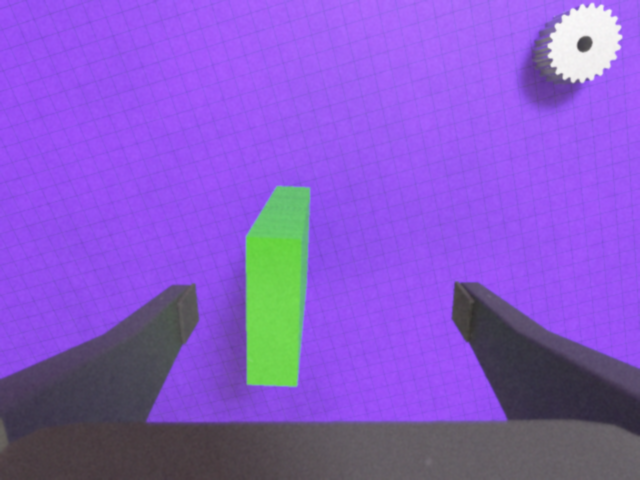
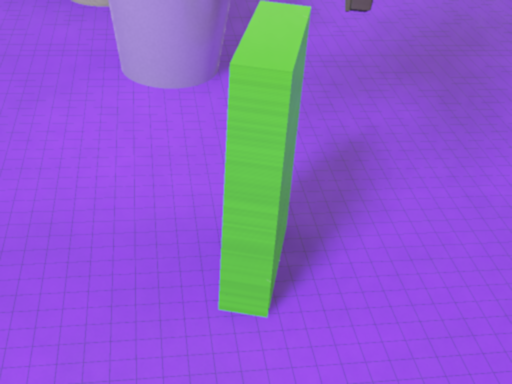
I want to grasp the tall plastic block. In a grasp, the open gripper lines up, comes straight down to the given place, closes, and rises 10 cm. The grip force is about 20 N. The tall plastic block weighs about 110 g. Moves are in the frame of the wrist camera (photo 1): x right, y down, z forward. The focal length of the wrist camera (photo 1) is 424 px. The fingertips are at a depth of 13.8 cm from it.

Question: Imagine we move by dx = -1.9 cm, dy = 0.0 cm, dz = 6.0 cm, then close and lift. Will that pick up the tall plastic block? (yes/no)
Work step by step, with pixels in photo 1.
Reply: Open fingertips: (194, 282) and (372, 281)
Their height above the table: 6.5 cm
Way in: clear.
The fingers overlap it by 4.0 cm from their tips.
Width at the pads: 1.9 cm
Once gripped, the pads press on it head-on.
Weight: about 110 g
Center of mass: (285, 266), 0.3 cm horizontally from the middle of where it's gripped
The pads can hold that.
Answer: yes
